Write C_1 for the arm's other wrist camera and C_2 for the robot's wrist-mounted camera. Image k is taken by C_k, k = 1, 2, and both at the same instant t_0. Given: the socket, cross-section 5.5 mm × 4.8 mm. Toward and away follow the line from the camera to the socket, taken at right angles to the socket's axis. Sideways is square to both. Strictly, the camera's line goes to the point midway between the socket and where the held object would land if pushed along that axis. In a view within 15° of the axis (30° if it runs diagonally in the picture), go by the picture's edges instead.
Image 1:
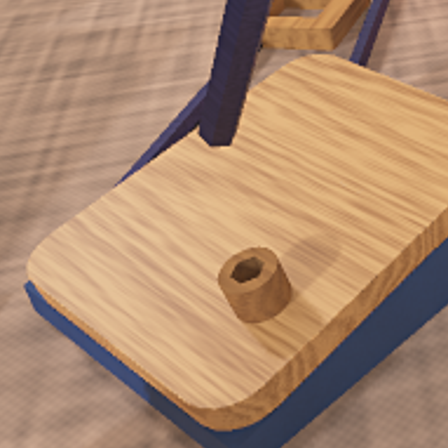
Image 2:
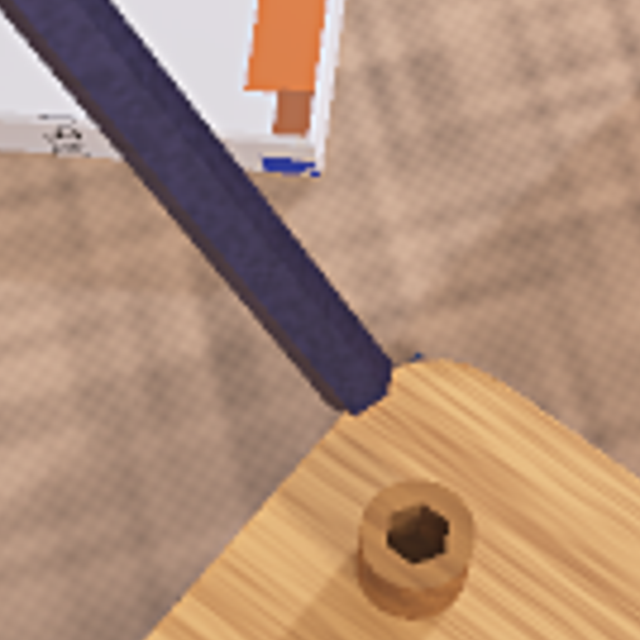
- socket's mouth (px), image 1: (247, 269)
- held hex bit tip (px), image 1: (217, 133)
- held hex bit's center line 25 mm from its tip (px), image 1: (243, 27)
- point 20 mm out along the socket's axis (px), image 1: (198, 178)
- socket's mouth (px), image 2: (417, 533)
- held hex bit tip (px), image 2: (364, 388)
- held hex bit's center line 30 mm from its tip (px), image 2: (111, 74)
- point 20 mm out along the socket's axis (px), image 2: (436, 428)
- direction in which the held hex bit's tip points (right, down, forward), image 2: [0.42, 0.64, 0.64]
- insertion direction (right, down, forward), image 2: [-0.12, 0.50, 0.86]
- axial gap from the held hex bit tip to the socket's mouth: 27 mm
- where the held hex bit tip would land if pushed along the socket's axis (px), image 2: (350, 538)
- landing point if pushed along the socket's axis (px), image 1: (281, 263)
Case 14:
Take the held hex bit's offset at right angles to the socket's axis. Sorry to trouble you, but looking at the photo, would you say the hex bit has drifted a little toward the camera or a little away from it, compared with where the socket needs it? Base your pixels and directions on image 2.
toward
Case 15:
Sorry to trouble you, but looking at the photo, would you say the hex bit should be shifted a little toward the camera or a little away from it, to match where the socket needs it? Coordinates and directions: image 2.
away
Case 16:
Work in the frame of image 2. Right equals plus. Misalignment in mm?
-5 mm
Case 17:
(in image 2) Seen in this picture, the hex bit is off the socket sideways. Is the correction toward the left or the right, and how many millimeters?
Toward the right, 5 mm
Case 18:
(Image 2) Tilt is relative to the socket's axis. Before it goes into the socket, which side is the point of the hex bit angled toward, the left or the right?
It's angled toward the right.
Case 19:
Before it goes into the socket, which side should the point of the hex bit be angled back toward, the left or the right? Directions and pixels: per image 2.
It should be angled back toward the left.
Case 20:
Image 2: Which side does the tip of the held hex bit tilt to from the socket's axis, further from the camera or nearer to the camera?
nearer
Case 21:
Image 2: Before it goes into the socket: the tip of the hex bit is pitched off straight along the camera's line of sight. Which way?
Toward the lens
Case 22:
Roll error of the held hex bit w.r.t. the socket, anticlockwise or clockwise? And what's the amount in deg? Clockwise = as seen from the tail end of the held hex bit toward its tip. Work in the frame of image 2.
anticlockwise, 1°
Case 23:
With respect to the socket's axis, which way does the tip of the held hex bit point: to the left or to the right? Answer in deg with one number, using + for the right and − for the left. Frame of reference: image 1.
-18
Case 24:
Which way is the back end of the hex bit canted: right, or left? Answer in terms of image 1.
It's canted right.
